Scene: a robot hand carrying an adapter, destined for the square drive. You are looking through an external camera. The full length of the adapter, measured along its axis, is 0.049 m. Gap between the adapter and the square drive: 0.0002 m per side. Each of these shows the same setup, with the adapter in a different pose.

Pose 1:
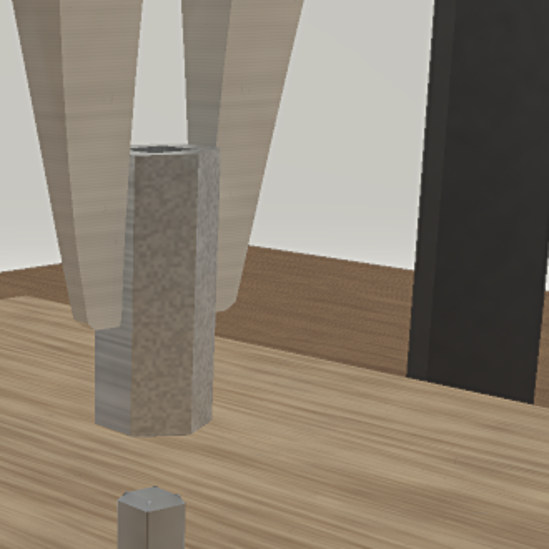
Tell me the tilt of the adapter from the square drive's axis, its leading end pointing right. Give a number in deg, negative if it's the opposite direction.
0

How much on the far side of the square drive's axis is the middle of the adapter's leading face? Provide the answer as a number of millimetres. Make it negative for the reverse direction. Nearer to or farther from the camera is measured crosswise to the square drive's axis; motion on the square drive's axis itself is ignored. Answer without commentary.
0
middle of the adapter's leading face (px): (153, 423)

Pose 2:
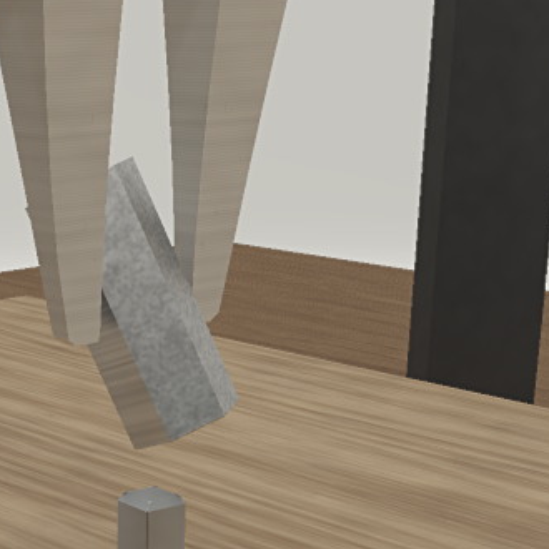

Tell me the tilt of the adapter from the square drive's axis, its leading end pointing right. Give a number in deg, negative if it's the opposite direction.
25

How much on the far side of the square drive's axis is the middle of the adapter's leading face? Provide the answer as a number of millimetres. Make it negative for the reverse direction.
5
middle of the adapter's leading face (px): (187, 425)

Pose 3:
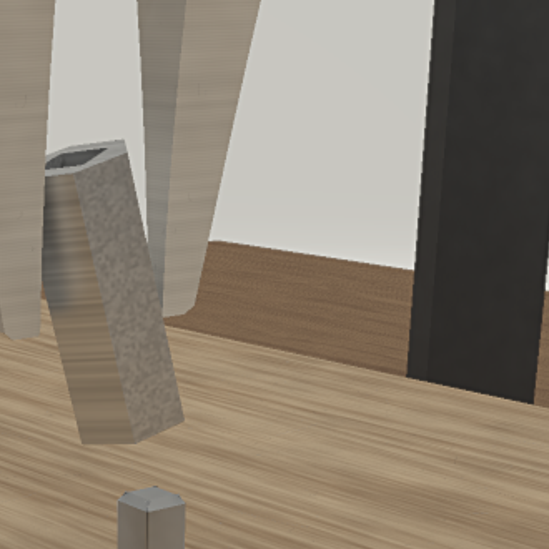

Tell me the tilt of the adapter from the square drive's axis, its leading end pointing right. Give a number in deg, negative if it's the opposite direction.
13

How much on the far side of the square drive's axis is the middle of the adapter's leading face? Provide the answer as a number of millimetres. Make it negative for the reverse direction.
-4
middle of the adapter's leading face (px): (131, 422)

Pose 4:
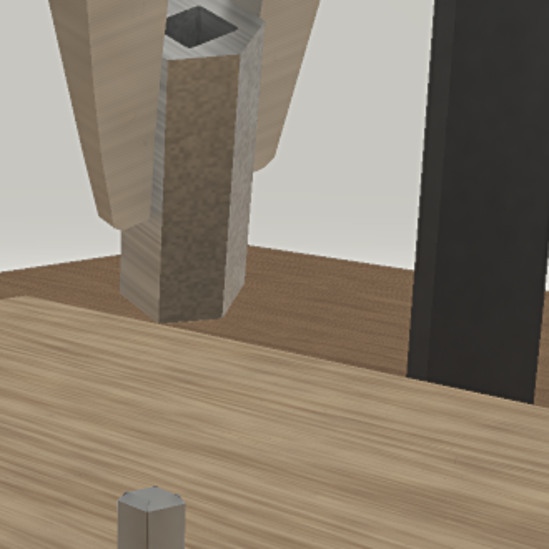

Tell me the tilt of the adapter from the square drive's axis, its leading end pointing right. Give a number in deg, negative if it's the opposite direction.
-1

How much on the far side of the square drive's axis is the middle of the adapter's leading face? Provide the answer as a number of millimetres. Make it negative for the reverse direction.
-7
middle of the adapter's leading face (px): (182, 289)

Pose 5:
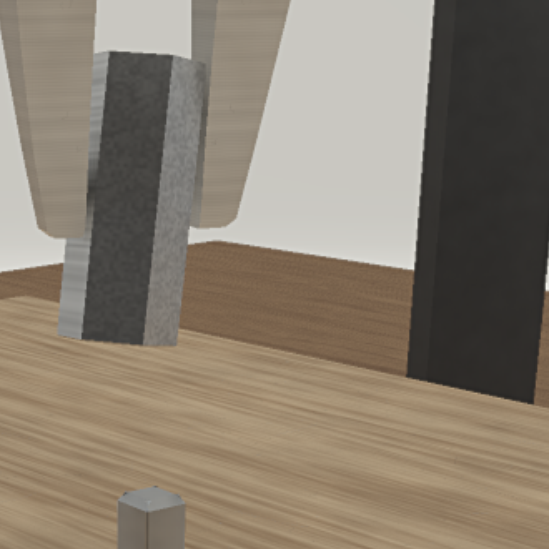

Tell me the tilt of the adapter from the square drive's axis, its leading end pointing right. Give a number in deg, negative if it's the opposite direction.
-5

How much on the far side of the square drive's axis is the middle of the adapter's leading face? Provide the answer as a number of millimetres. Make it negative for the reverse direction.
-1
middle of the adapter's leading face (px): (116, 341)
